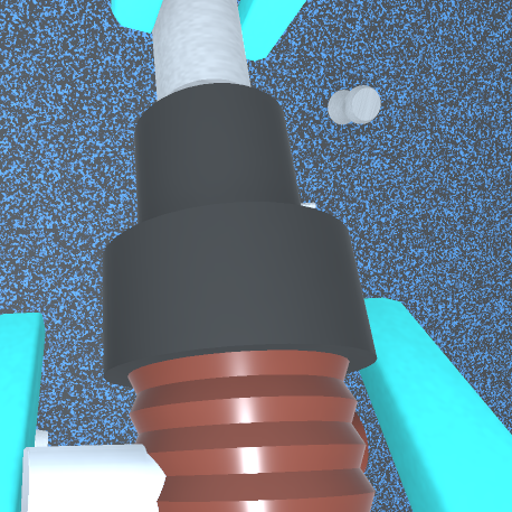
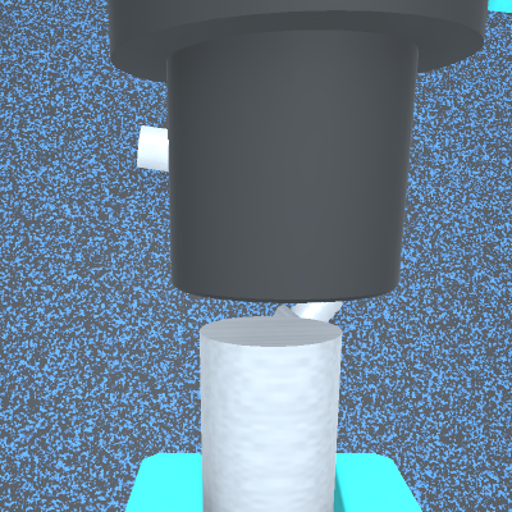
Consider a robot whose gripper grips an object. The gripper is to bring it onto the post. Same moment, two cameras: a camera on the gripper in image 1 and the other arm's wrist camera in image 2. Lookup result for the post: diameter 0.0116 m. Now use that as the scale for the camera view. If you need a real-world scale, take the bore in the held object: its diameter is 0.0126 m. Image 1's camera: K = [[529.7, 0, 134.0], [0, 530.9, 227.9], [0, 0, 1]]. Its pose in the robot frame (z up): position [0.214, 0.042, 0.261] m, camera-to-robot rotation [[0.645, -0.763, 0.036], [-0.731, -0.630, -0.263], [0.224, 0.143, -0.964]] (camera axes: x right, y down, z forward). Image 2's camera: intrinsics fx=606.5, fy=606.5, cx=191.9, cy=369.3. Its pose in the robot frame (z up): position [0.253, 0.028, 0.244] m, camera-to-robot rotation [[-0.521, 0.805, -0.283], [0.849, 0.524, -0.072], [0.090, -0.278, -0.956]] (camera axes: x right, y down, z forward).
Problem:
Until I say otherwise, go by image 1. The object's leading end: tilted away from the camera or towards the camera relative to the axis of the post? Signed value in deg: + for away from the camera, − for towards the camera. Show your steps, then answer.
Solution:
Leading end at [208, 130]
30 mm back along its center line: [237, 396]
If it were straight, that would be at [239, 396]
The difference has a component of 0.3 px towards the camera
At about 1.13 px/mm, that's 0.3 / 1.13 = 0.3 mm
Its tail end leans asin(0.3 / 30) = 1° that way, so its leading end points away from the camera
Answer: +1

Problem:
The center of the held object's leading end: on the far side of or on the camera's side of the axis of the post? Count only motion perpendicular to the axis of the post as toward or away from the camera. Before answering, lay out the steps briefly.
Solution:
Image 1: leading end at [208, 130], post at [205, 110]
Image 2: leading end at [281, 284], post at [269, 329]
Let g be the gap along the axis, d the offset away from image 1's camera, and s the offset to the right in image 1
s ≈ 0.0 mm
In image 1 it looks 2.4 mm out along the axis: 0.81 g + 0.58 d = 2.4
In image 2 it looks 0.9 mm across the axis (right is positive): -0.63 d - 0.78 s = 0.9
Solving: g = 4.0 mm, d = -1.4 mm
Answer: camera's side

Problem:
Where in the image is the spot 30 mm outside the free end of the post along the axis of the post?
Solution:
[234, 357]

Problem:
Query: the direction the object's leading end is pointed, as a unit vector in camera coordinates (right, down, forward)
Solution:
[-0.04, -0.91, 0.41]

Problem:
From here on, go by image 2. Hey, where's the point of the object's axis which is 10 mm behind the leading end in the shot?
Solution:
[286, 149]

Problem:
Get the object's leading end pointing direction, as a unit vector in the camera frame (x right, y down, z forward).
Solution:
[0.01, 0.96, 0.28]

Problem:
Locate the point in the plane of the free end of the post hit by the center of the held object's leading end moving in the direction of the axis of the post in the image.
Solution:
[280, 332]

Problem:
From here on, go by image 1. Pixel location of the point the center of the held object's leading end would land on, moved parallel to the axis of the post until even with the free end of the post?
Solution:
[204, 102]

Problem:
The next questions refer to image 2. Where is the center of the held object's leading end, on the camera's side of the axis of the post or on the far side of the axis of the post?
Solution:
camera's side

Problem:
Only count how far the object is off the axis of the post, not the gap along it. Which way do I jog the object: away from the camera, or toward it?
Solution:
away

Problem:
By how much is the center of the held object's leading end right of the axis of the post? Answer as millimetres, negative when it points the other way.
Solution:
+0.9
